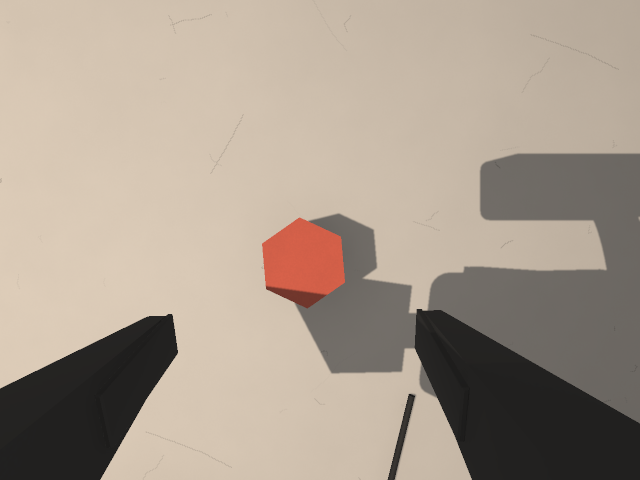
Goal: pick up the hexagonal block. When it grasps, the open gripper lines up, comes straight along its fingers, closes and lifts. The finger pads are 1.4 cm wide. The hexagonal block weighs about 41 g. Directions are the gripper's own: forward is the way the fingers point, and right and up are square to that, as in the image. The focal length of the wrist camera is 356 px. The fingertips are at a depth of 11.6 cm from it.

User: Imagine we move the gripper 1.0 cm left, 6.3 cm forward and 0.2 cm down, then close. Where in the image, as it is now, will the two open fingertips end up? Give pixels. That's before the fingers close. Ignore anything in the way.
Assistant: (205, 273) and (362, 269)

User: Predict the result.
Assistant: It's held firmly, and lifts cleanly.
